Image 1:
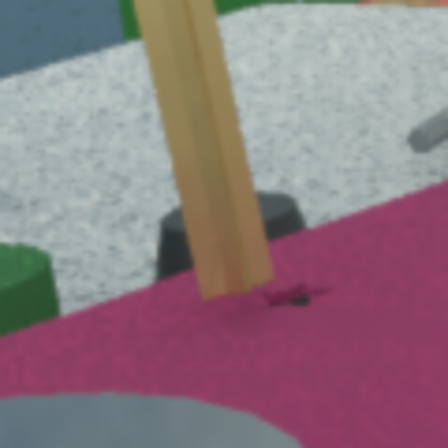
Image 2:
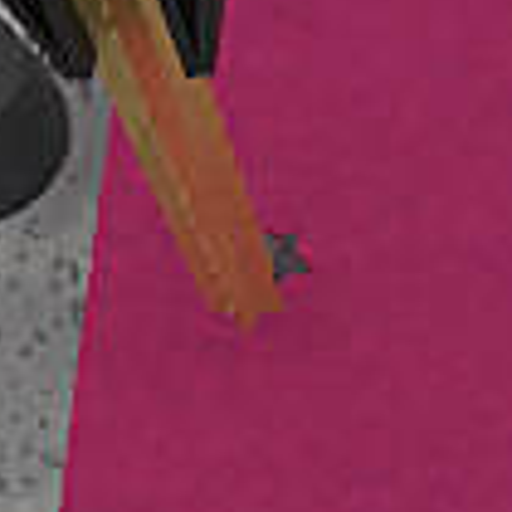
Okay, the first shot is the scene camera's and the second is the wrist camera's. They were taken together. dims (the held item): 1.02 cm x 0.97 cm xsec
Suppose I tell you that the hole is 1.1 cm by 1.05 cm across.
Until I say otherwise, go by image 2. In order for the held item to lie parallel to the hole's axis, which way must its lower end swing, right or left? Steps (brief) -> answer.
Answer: Lower end at [247, 297]
50 mm back along its center line: [178, 123]
If it were straight, that would be at [221, 123]
The difference has a component of 43.6 px left
At about 9.61 px/mm, that's 43.6 / 9.61 = 4.5 mm
Its upper end leans asin(4.5 / 50) = 5° that way, so its lower end points right
Final answer: left

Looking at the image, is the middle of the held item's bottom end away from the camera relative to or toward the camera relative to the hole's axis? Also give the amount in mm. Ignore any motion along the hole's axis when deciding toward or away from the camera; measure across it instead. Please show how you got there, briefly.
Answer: Image 2: lower end at [247, 297], hole at [273, 256]
Image 1: lower end at [235, 289], hole at [292, 296]
Let g be the gap along the axis, d the offset away from image 2's camera, and s the offset to the right in image 2
s ≈ -4.0 mm
In image 2 it looks -4.9 mm out along the axis: 0.38 g + 0.92 d + 0.02 s = -4.9
In image 1 it looks 2.2 mm out along the axis: 0.95 g + 0.22 d - 0.21 s = 2.2
Solving: g = 2.9 mm, d = -6.4 mm
Final answer: toward, 6.4 mm
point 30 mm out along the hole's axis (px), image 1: [259, 85]
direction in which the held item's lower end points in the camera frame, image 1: [0.16, 0.96, 0.23]
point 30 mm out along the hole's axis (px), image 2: [263, 158]
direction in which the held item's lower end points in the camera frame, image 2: [-0.03, 0.41, 0.91]
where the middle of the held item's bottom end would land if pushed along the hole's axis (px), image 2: [248, 305]
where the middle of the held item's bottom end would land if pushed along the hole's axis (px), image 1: [238, 309]

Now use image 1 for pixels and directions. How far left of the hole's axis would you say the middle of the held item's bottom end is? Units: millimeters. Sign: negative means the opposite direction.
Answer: 7.4

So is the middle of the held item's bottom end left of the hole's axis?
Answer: yes
